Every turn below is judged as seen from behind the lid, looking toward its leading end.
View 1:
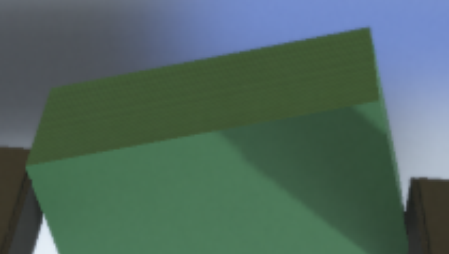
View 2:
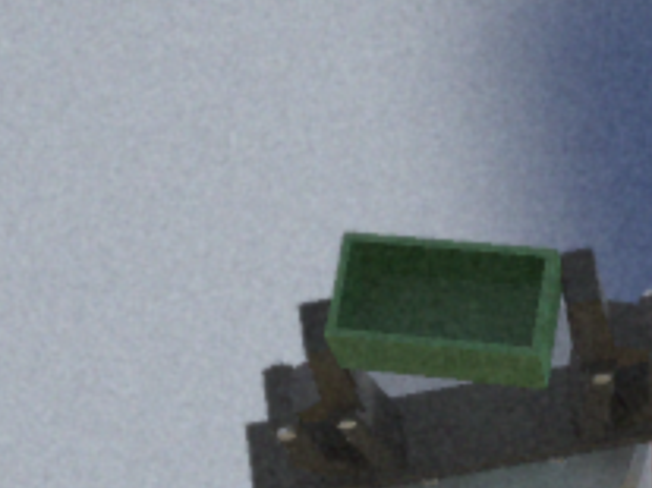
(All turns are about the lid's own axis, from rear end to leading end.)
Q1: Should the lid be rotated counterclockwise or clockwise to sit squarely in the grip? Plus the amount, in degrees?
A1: Clockwise, 17.0 degrees
